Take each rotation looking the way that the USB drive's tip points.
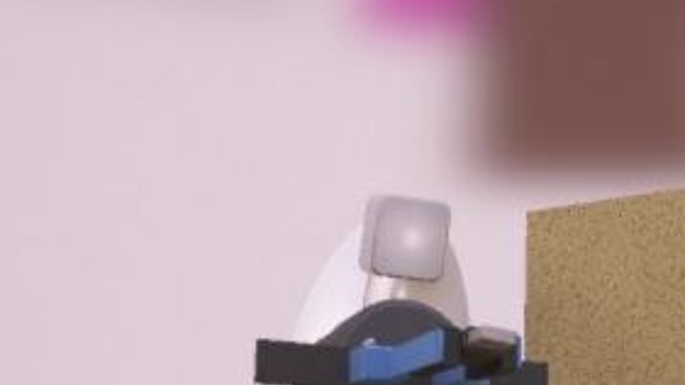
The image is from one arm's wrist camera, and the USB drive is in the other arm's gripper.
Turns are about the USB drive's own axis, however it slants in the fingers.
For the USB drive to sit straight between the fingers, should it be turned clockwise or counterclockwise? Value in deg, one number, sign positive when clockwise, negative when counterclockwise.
6.9
